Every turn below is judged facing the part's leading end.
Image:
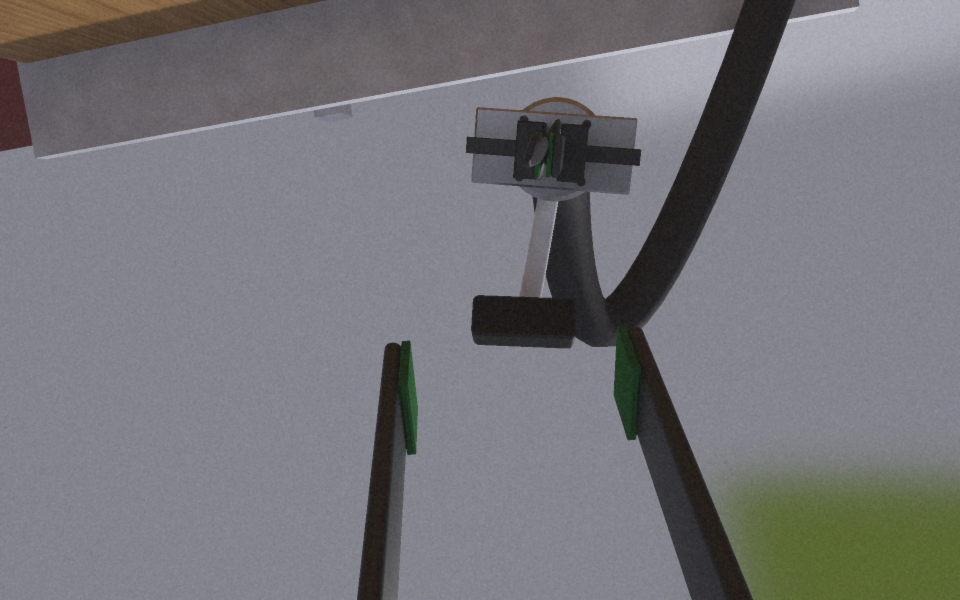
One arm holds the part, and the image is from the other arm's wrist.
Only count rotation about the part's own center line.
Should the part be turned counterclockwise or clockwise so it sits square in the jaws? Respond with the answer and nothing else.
Counterclockwise
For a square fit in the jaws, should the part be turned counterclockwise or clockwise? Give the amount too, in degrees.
15° counterclockwise
